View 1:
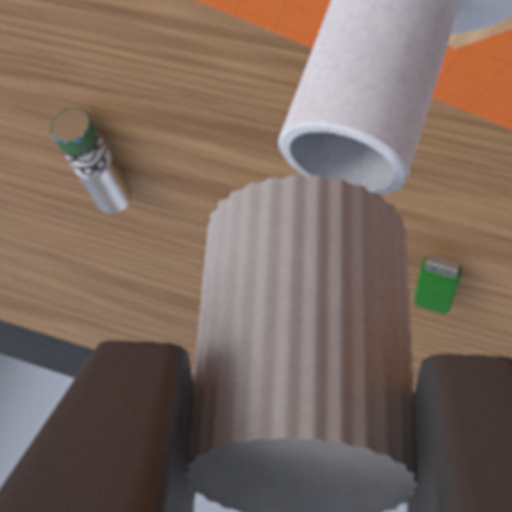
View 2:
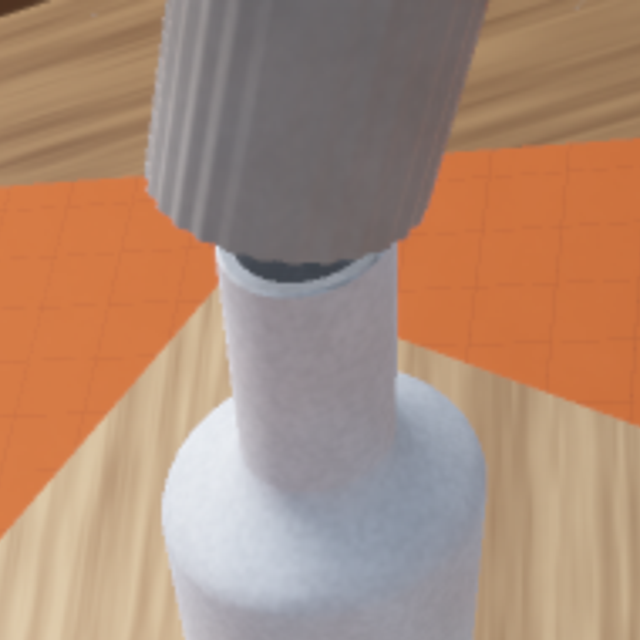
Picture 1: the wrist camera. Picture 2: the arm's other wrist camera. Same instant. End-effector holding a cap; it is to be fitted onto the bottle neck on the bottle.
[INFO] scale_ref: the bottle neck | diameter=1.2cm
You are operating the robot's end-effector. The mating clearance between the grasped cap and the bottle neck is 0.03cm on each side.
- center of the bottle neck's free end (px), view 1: (341, 162)
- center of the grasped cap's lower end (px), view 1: (306, 233)
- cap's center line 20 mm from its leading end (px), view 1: (301, 448)
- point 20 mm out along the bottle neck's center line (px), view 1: (271, 367)
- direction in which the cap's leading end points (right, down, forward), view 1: [0.07, -0.79, 0.62]
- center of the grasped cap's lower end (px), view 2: (285, 182)
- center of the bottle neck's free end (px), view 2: (305, 227)
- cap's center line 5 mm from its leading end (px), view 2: (303, 100)
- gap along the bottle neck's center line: 6 mm
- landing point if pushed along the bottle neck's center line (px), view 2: (291, 264)
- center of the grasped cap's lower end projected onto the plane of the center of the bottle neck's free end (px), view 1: (326, 174)
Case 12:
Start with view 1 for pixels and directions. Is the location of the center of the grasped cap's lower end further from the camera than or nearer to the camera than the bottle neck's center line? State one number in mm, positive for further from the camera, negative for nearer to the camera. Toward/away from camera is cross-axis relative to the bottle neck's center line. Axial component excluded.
+3
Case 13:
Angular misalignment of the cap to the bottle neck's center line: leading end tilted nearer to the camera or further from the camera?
further
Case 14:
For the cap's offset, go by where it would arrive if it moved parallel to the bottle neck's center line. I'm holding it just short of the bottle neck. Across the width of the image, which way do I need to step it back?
To the right.
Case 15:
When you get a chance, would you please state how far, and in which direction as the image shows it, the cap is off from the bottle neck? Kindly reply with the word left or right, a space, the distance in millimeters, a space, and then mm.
left 1 mm
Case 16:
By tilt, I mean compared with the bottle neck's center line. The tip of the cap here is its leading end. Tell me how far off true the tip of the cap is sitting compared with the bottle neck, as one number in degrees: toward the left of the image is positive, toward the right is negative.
15°
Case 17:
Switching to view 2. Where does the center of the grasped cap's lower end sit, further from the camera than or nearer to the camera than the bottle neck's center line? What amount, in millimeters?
nearer, 3 mm
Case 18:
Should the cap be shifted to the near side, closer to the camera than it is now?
No
